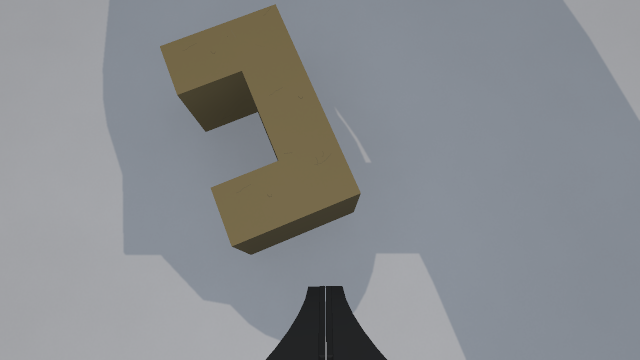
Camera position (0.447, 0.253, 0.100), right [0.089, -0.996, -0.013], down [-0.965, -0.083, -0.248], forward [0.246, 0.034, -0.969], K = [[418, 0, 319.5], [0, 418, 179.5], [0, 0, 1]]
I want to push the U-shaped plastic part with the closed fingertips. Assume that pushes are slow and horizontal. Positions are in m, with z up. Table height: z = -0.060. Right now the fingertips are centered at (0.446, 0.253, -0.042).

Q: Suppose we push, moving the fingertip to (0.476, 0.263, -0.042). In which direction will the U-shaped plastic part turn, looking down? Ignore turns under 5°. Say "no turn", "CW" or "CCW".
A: no turn

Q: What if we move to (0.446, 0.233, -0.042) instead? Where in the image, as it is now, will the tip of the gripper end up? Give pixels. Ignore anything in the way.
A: (387, 296)
